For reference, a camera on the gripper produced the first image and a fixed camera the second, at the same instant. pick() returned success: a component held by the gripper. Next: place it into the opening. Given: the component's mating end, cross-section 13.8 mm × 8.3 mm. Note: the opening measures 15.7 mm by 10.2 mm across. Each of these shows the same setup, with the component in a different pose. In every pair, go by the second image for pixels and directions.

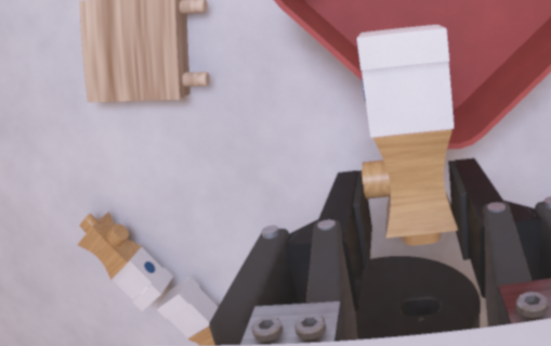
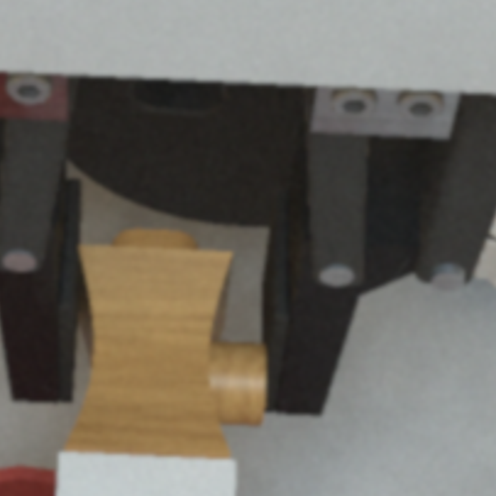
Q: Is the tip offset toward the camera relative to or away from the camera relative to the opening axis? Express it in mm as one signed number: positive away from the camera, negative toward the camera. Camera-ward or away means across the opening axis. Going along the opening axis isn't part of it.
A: -0.8

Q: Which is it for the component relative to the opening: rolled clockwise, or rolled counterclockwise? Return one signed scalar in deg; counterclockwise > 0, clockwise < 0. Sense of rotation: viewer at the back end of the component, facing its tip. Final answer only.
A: 0

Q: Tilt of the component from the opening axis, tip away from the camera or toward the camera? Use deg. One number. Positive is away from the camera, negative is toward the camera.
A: 0

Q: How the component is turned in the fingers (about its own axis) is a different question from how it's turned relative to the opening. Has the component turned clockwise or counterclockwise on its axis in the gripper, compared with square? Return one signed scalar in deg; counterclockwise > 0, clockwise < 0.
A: 0

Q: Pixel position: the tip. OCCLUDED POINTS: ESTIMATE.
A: (154, 242)

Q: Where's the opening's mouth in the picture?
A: (177, 94)

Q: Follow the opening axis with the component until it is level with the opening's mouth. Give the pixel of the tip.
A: (167, 91)

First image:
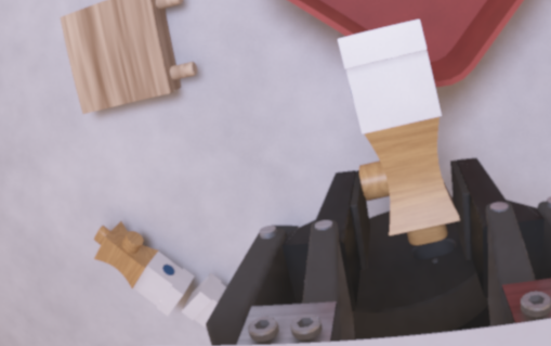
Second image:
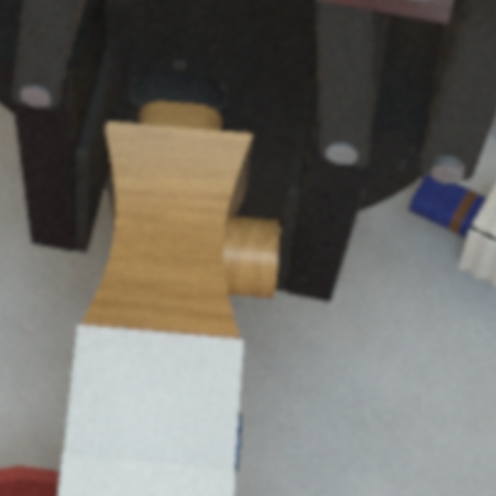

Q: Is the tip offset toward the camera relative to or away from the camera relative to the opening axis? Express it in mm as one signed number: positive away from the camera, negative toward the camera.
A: -3.1

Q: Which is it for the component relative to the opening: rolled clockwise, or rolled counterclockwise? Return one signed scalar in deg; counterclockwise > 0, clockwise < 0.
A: 0

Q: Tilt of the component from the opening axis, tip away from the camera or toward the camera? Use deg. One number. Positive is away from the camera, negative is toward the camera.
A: -9

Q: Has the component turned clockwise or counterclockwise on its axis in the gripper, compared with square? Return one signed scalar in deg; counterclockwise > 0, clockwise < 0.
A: -1

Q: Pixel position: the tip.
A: (180, 113)

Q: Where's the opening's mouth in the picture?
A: (177, 94)

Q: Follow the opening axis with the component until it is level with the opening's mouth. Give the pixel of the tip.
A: (182, 84)

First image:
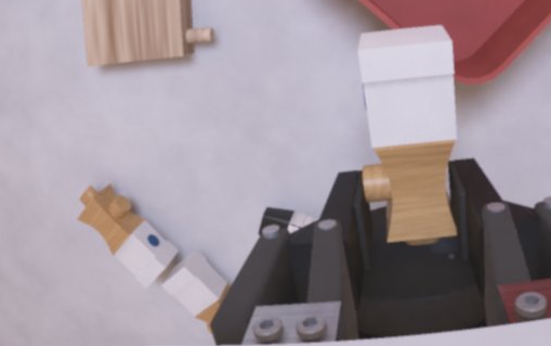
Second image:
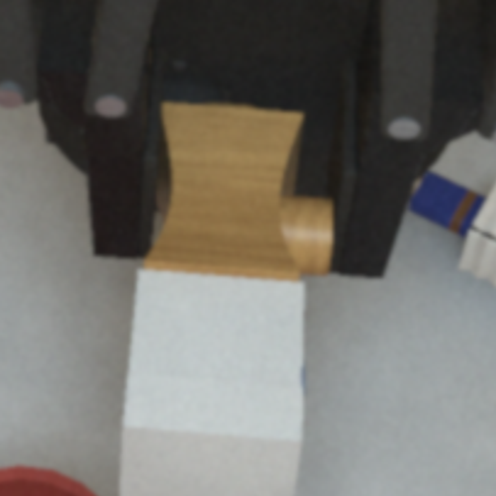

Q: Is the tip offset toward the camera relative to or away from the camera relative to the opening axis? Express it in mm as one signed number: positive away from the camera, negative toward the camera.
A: 5.1

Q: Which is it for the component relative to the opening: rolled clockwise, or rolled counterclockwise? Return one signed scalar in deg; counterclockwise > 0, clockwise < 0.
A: 0

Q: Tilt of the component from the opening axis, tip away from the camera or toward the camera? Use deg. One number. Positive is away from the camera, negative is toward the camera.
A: 8

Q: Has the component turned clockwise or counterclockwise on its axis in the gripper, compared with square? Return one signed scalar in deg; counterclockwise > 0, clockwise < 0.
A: 0

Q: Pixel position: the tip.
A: (228, 120)

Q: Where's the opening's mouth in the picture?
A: (177, 94)

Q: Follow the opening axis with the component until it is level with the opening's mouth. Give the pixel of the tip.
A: (229, 116)

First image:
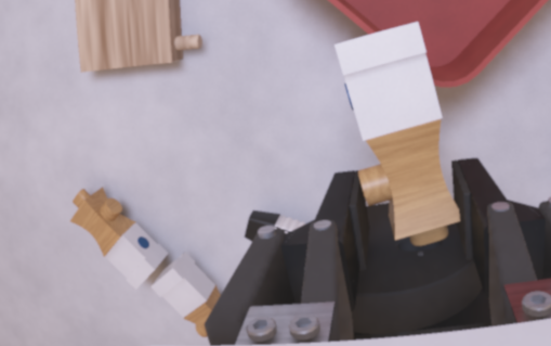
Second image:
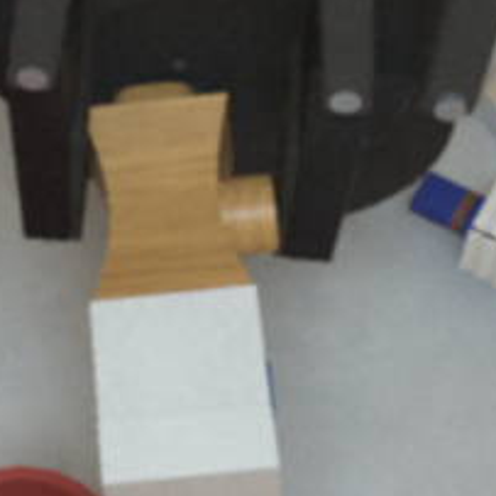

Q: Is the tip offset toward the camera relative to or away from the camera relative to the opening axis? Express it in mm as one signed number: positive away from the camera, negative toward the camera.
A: -1.8

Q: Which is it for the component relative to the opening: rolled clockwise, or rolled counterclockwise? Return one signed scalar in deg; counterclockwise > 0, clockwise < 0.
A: 6

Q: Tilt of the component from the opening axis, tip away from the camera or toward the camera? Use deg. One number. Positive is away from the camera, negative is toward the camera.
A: -3

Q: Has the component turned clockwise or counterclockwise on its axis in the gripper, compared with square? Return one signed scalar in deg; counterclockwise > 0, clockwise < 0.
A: 6

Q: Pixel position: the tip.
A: (154, 97)

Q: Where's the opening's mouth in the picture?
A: (177, 94)

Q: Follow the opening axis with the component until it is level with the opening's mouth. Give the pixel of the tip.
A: (155, 86)

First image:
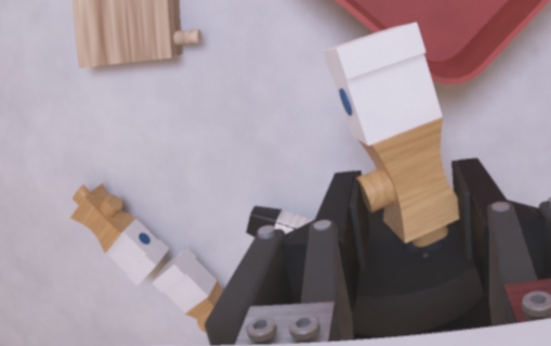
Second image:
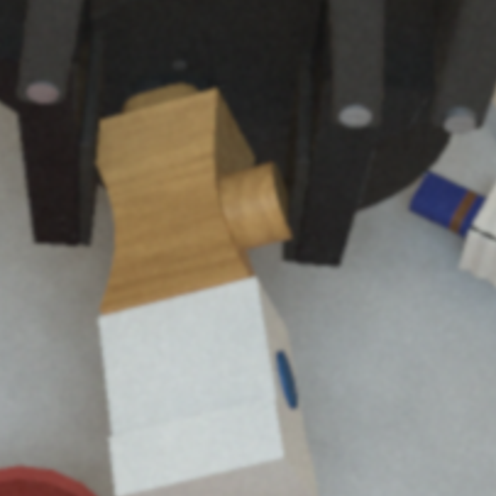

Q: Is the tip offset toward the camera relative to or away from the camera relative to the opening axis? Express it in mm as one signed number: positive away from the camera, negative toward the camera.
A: -0.4

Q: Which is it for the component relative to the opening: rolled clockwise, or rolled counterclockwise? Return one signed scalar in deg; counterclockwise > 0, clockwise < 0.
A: 19

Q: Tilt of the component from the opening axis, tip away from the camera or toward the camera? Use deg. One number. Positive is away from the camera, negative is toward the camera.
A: -1

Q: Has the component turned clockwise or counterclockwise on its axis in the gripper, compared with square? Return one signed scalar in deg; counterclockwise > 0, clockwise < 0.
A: 19

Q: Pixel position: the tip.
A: (162, 102)

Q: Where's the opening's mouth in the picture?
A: (177, 94)

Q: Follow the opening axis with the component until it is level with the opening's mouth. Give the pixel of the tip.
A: (162, 92)

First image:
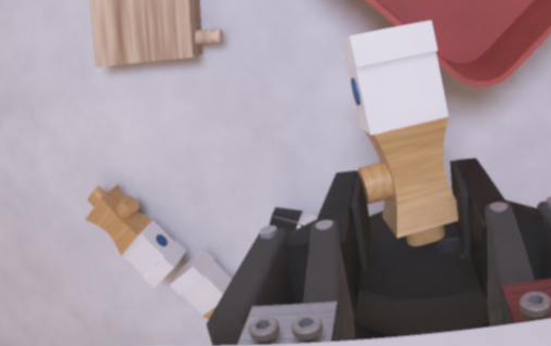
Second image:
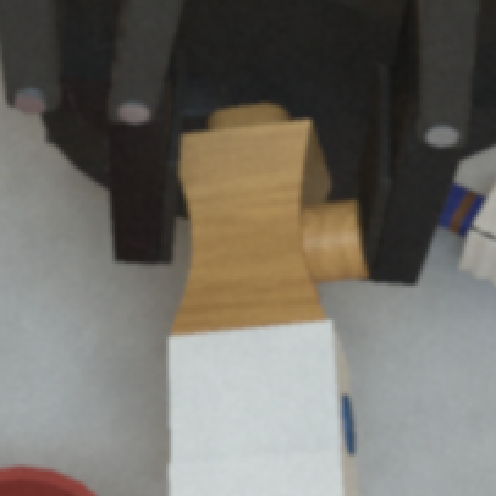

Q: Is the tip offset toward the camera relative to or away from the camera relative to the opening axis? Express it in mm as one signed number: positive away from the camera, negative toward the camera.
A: -1.2

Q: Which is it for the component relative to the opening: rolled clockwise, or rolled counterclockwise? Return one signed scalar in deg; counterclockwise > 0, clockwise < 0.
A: 14

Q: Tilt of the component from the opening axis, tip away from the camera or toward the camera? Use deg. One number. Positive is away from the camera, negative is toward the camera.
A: -6

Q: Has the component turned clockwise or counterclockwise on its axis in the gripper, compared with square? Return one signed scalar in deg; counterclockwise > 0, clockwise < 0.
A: 13

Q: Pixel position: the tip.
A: (247, 117)

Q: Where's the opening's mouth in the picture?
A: (177, 94)

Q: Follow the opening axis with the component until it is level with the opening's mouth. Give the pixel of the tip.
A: (249, 95)
